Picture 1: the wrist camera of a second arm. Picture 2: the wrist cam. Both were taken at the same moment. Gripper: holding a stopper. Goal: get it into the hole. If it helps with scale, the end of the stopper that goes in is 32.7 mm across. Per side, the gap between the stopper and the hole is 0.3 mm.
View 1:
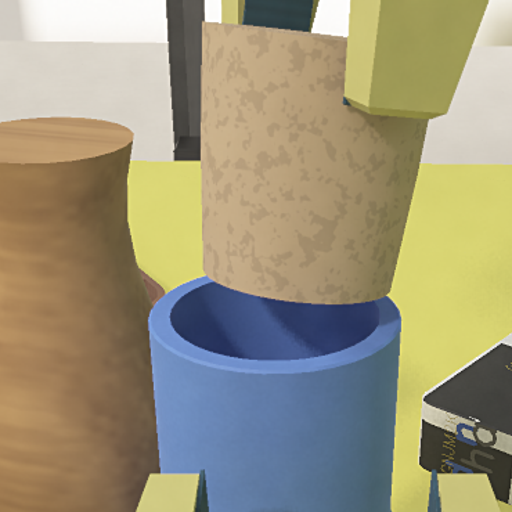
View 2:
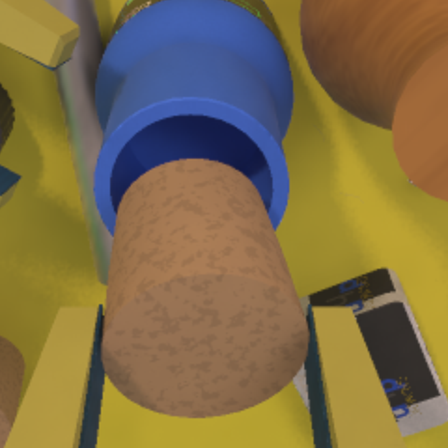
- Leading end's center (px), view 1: [297, 276]
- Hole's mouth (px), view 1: [275, 312]
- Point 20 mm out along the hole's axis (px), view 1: [274, 189]
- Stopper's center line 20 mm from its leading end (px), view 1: [311, 146]
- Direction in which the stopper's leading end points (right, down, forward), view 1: [-0.11, 0.92, 0.37]
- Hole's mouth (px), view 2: [191, 191]
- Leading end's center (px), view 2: [190, 221]
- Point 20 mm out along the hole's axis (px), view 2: [189, 241]
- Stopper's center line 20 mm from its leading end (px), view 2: [198, 288]
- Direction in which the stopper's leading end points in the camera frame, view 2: [-0.09, -0.65, 0.76]
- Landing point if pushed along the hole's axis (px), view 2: [191, 208]
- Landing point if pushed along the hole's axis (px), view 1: [297, 308]
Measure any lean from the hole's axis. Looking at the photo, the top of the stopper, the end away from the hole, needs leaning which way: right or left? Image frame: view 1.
left
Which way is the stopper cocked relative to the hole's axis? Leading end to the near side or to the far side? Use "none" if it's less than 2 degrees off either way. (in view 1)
Near side
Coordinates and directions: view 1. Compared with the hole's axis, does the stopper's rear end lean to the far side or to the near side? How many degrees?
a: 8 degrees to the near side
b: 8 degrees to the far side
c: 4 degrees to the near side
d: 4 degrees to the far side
b
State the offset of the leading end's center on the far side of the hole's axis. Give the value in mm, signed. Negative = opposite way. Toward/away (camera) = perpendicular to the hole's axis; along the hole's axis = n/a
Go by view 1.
1.6
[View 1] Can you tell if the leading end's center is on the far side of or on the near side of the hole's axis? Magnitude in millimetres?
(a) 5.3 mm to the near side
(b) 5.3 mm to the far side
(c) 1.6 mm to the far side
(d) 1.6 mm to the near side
c
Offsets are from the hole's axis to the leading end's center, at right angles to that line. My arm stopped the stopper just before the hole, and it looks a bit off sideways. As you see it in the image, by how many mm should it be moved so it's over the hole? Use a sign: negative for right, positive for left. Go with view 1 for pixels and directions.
+3.5 mm
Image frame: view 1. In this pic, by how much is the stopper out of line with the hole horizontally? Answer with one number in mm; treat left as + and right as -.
-3.5 mm
